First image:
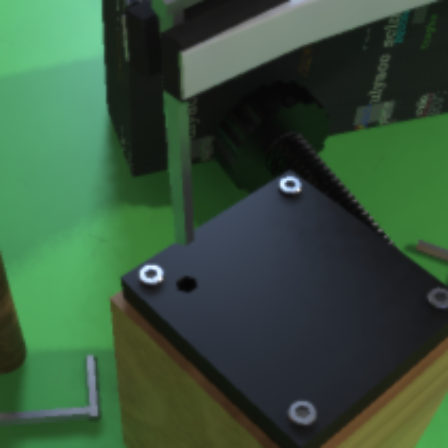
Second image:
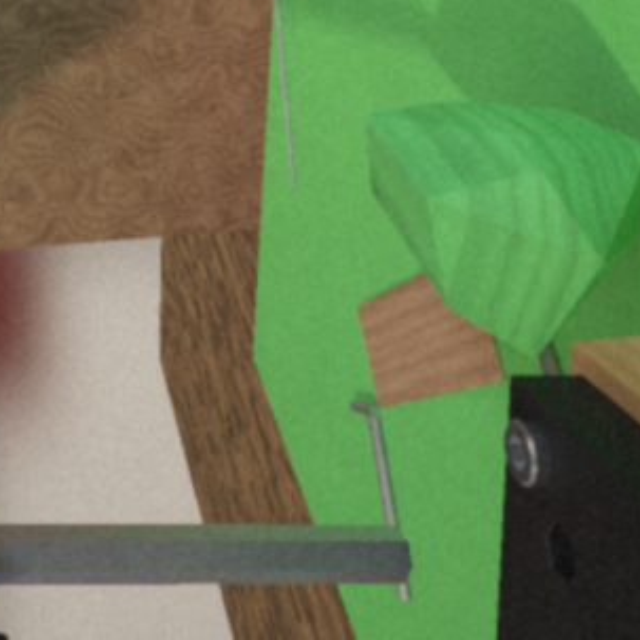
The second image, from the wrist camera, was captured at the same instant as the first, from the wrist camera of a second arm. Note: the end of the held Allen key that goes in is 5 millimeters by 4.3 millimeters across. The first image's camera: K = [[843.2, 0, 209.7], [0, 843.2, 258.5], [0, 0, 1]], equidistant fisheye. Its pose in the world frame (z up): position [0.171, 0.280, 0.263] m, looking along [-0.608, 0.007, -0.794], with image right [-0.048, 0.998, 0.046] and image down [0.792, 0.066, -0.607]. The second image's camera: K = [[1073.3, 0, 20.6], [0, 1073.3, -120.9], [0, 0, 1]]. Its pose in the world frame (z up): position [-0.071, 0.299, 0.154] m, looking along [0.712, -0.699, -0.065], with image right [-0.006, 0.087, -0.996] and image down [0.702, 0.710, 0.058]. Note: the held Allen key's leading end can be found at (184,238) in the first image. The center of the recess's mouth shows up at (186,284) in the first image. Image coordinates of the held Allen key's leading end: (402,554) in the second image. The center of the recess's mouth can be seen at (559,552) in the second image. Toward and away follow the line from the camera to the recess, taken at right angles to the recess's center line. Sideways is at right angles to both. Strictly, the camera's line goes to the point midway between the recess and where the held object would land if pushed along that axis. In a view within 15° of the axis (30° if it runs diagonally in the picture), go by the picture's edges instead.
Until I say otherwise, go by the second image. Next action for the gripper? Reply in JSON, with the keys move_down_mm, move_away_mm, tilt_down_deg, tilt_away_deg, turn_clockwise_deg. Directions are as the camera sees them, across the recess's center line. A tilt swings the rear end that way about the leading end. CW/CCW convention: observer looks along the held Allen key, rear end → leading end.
{"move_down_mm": 0.0, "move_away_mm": 0.1, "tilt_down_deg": 0, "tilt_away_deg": 0, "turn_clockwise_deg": 0}
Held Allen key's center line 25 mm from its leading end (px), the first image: (179,156)
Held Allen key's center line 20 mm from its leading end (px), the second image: (202,554)
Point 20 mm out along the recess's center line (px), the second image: (364,553)
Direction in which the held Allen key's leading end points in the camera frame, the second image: [1.00, 0.04, 0.07]
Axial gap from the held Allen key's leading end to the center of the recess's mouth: 16 mm
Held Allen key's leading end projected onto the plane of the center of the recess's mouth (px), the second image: (560,553)
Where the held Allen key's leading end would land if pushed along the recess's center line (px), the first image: (187,284)
